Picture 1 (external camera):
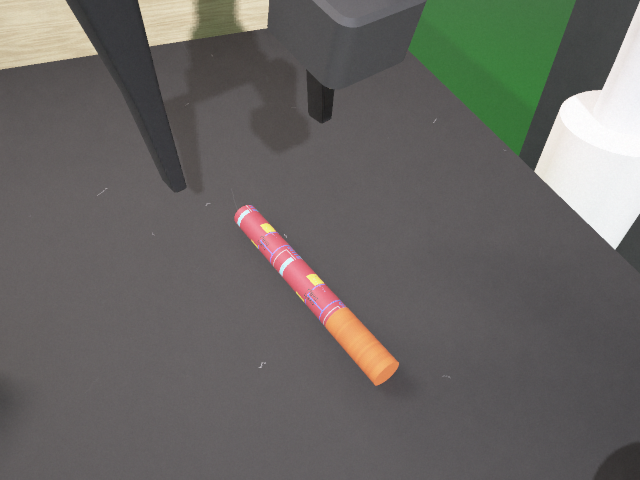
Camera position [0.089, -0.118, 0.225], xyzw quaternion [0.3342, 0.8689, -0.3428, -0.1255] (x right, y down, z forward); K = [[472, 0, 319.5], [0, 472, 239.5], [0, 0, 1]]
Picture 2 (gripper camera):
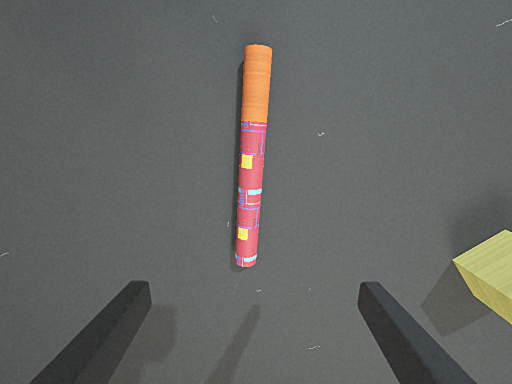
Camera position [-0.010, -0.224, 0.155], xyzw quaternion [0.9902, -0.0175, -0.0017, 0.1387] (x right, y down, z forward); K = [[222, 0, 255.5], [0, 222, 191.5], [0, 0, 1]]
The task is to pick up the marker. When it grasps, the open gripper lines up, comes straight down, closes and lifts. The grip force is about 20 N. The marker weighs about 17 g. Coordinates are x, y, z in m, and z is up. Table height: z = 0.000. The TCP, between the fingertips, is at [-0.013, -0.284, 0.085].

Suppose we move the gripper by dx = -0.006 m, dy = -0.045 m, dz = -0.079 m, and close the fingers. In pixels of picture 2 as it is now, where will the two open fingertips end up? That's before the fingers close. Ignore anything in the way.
[198, 269] and [299, 269]

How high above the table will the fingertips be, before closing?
0.005 m

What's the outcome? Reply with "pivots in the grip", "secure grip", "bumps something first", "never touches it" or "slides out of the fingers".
never touches it

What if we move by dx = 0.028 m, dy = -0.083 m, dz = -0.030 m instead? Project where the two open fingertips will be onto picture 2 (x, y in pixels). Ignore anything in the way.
[241, 371] and [371, 371]

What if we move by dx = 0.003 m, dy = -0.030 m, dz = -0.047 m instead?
[197, 279] and [325, 280]
